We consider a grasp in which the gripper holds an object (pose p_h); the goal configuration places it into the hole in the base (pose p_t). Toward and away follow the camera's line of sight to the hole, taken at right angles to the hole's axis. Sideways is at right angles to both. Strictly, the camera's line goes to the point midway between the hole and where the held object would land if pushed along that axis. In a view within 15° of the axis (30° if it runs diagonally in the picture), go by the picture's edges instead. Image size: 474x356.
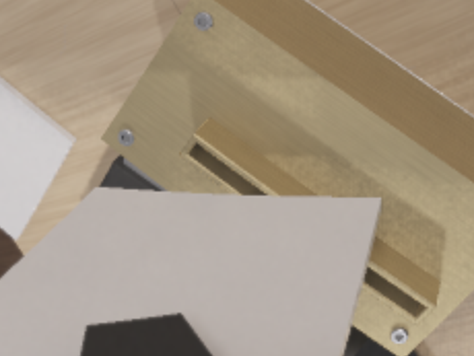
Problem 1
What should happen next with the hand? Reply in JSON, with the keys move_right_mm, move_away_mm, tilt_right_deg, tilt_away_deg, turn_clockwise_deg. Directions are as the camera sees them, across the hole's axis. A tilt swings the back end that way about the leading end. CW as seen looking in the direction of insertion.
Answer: {"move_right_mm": 18.5, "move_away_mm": 2.1, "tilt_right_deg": -2, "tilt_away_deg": 0, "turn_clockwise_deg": 37}
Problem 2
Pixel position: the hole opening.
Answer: [307, 234]
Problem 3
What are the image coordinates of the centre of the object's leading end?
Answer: [232, 199]
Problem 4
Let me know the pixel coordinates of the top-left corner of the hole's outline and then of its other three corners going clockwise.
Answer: [195, 143], [426, 308], [415, 318], [187, 155]
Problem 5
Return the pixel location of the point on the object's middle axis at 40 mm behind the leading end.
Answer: [171, 295]
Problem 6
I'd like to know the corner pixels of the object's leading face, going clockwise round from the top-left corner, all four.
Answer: [96, 186], [380, 196], [380, 207], [98, 196]
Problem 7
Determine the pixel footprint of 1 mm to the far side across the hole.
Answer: 3.9
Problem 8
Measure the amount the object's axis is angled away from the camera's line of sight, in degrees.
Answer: 31°
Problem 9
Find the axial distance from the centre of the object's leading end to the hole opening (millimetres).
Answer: 6.4 mm
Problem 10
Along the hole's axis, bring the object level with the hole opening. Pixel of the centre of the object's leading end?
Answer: [241, 187]
